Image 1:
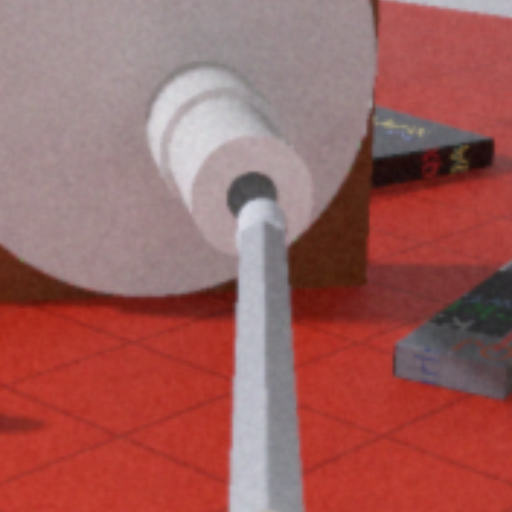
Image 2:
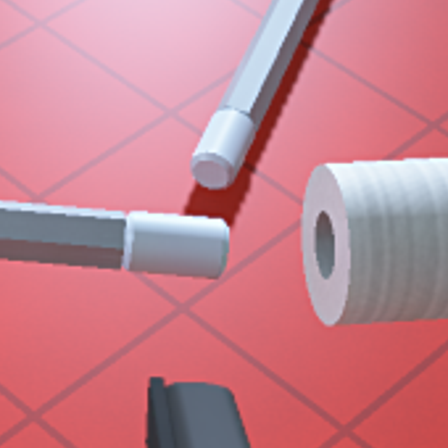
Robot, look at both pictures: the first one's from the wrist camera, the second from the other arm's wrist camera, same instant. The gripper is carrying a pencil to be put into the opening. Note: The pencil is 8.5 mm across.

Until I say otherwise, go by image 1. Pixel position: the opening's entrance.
x=252, y=197
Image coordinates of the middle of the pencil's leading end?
x=262, y=221
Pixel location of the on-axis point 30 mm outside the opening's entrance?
x=282, y=245
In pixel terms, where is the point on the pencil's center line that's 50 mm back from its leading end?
x=263, y=309
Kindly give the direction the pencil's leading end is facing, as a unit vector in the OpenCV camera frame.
[-0.02, -0.45, 0.90]
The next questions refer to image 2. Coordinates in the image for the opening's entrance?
x=324, y=245
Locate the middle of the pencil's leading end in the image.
x=225, y=250
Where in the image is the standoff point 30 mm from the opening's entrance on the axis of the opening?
x=115, y=256
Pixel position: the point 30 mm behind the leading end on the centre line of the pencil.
x=13, y=231
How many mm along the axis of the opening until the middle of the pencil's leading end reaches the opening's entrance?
14.1 mm
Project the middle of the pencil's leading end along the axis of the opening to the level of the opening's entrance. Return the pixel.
x=323, y=244
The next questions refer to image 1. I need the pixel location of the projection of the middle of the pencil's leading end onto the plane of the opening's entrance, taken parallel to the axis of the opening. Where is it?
x=249, y=200
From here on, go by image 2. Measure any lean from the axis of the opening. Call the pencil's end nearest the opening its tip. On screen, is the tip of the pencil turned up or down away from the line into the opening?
down
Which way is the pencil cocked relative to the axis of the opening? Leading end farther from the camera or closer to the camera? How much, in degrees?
closer, 6 degrees
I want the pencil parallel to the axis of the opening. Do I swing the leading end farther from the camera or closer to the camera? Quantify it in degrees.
farther, 6 degrees
